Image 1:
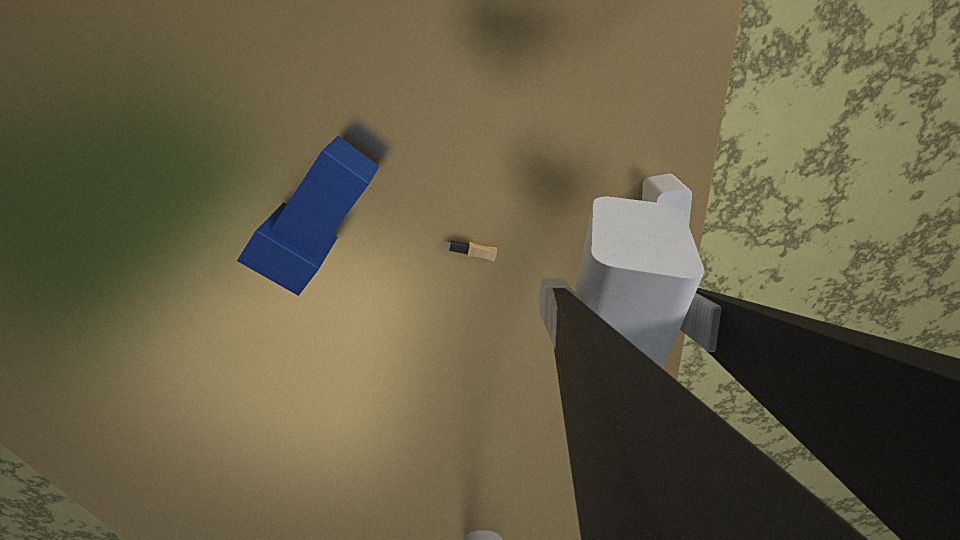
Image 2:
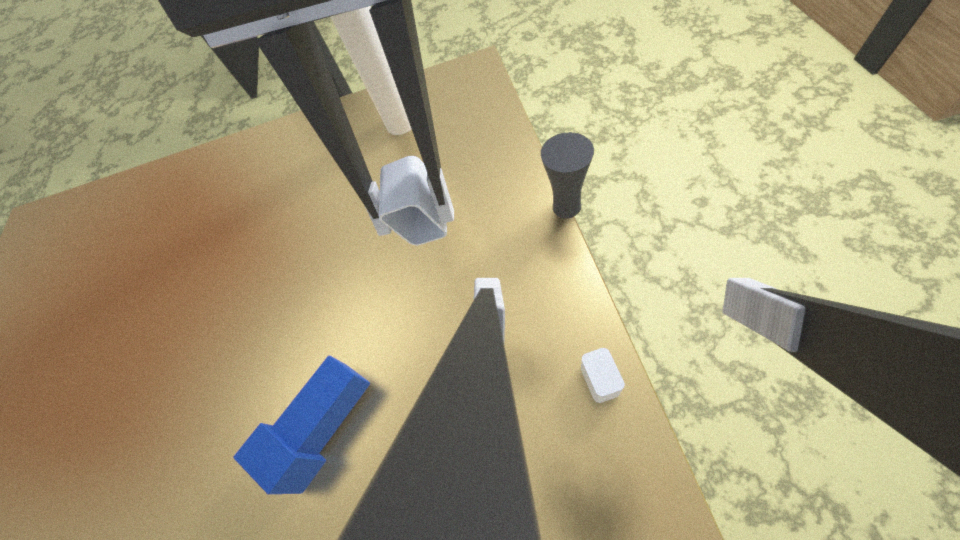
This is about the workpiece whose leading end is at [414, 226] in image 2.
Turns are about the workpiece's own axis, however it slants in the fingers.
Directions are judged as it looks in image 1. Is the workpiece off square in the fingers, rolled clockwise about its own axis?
yes
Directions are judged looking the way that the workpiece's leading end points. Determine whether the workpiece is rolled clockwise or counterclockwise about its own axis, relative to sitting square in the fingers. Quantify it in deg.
clockwise, 14°
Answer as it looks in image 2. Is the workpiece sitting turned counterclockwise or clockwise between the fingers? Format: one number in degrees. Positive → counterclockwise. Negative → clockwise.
14
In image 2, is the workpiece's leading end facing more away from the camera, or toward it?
toward
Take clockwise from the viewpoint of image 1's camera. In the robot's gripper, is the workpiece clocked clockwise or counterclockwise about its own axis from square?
clockwise
